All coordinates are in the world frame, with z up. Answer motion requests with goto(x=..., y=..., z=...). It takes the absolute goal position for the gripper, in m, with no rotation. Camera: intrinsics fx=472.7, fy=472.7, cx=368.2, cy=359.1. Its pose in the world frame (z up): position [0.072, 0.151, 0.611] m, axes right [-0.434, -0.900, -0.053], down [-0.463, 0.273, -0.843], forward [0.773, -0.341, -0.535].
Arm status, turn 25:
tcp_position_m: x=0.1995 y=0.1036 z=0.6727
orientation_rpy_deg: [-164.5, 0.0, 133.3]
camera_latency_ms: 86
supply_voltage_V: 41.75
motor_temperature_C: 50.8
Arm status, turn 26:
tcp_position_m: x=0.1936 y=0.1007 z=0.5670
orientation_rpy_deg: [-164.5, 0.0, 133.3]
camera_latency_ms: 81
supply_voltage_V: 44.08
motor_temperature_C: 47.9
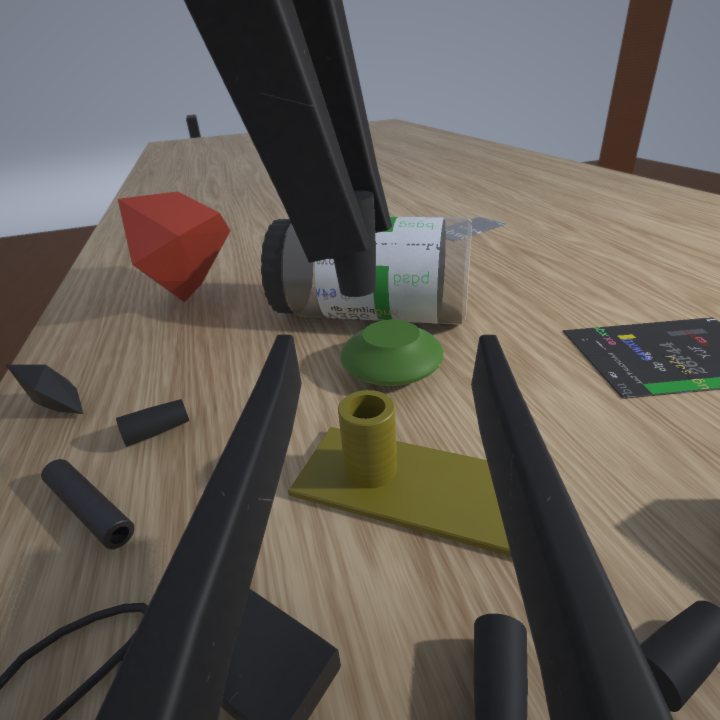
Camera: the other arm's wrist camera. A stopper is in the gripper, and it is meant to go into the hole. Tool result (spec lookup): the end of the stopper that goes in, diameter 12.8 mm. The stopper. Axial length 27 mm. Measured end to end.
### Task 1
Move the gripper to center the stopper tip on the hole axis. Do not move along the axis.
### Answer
goto(x=0.1943, y=0.1004, z=0.5670)
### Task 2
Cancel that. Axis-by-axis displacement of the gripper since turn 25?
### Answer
x=-0.0059 y=-0.0029 z=-0.1057
